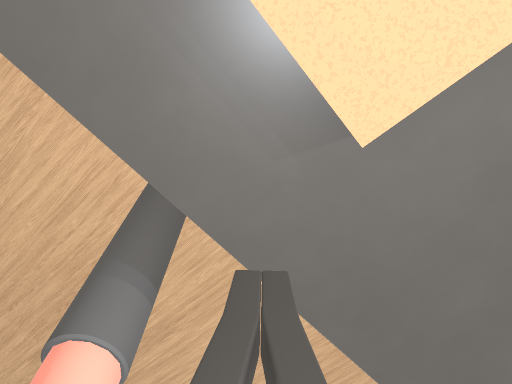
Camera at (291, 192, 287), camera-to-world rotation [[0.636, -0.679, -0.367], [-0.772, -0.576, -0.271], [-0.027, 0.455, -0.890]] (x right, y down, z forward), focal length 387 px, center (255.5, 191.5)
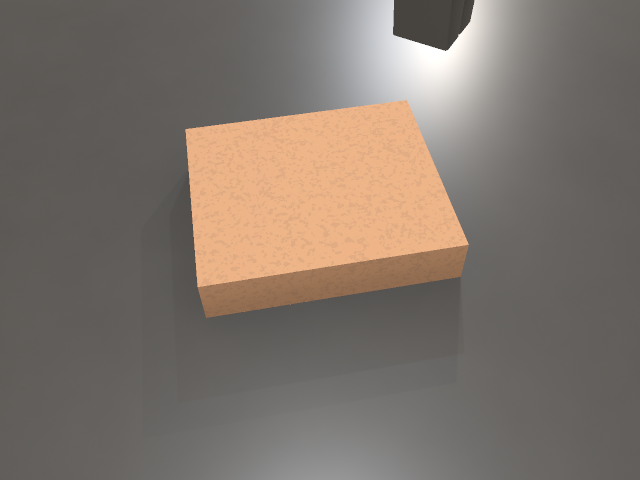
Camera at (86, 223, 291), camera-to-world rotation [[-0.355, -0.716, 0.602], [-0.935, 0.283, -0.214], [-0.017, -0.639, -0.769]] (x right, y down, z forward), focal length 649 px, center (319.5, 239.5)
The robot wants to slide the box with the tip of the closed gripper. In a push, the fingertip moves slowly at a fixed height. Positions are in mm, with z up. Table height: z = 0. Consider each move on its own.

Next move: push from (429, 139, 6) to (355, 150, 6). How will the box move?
It slides, and turns counterclockwise by about 15° (seen from above).

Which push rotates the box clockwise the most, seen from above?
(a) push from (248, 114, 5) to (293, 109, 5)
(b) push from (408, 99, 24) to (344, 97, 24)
(b)

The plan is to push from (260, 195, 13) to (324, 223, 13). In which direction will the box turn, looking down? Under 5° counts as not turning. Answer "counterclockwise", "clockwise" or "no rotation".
clockwise

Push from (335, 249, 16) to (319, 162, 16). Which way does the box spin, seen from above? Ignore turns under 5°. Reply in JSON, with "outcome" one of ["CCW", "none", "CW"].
{"outcome": "CCW"}

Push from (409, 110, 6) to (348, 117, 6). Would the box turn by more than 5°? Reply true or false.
true

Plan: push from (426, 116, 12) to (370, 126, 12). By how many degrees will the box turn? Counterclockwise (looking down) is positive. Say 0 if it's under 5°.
0

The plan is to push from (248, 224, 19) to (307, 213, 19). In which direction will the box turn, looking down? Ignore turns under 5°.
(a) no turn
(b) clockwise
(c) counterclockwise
b

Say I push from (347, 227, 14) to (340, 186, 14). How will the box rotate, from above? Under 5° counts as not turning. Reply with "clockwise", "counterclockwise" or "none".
none
